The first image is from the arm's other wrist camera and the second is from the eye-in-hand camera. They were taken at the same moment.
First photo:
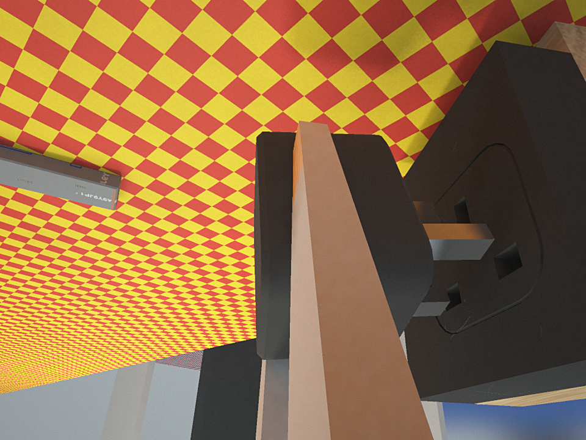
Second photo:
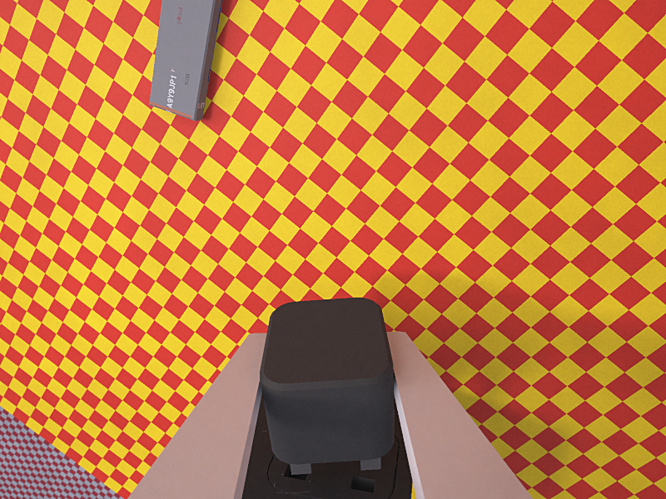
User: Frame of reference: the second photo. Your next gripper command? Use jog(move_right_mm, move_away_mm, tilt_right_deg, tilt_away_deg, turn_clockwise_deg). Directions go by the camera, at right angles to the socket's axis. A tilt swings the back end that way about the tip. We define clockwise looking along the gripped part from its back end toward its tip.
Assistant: jog(0.0, 0.0, 4, 5, 14)
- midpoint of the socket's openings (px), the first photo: x=468, y=243
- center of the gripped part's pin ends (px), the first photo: x=447, y=241
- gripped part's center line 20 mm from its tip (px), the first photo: x=364, y=241
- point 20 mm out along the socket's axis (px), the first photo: x=387, y=235
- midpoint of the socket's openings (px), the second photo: x=335, y=456
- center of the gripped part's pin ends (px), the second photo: x=335, y=443
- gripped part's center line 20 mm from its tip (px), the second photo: x=331, y=398
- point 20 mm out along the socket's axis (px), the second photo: x=335, y=408
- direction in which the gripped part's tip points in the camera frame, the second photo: [0.07, 0.90, 0.43]
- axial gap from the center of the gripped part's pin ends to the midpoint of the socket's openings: 5.3 mm
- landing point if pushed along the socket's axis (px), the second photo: x=335, y=456
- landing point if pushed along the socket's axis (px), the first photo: x=468, y=243
